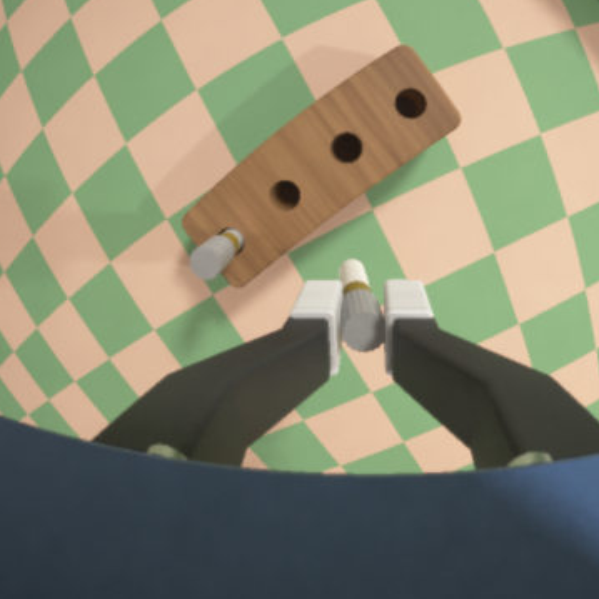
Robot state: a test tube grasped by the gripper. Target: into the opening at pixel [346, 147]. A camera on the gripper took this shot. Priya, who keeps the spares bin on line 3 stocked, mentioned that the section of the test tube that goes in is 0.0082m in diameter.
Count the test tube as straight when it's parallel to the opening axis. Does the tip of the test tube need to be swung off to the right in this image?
Yes.

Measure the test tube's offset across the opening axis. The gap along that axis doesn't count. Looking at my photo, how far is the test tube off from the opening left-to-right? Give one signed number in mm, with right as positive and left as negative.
+1.0 mm

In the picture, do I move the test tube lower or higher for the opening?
Move it higher in the picture.
